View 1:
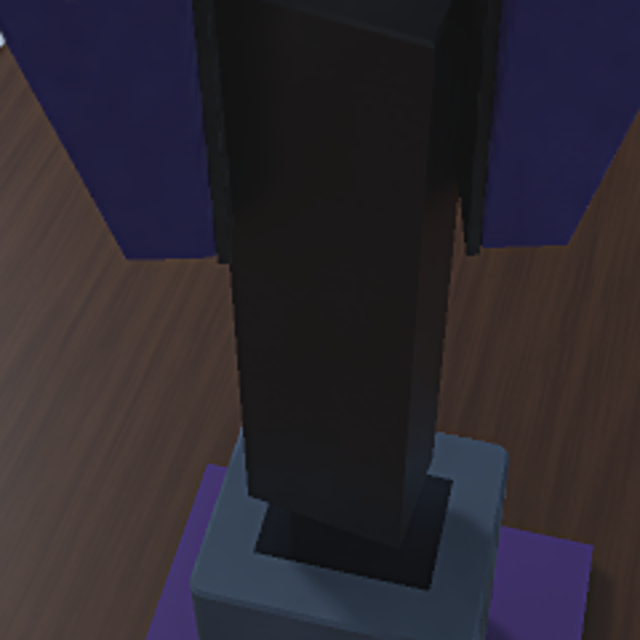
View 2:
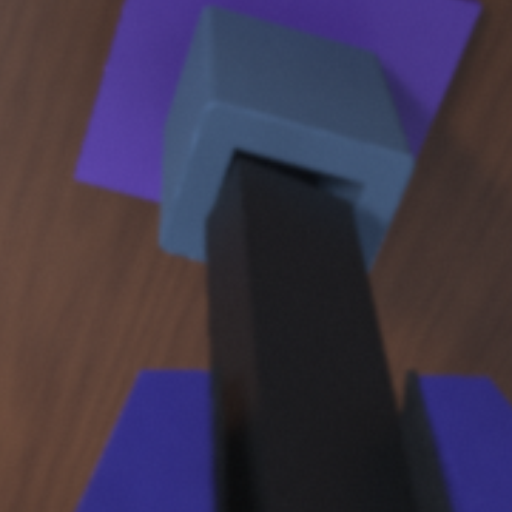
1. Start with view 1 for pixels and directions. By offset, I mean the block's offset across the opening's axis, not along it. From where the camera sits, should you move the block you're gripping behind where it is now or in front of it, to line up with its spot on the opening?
In front

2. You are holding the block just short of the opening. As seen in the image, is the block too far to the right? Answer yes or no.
No

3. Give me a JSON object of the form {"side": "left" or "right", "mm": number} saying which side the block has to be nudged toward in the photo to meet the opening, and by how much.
{"side": "right", "mm": 1.3}

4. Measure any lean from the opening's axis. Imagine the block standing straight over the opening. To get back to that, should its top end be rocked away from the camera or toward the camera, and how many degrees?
Away from the camera, 2 degrees.

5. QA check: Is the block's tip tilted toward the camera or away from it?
The tip is tilted 2° away from the camera.

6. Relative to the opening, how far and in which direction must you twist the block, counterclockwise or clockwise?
Twist it 7° counterclockwise.

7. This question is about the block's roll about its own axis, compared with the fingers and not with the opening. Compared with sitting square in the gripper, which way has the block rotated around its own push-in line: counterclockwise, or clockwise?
It has rotated clockwise, by 23 degrees.

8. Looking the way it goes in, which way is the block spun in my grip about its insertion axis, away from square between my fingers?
Clockwise
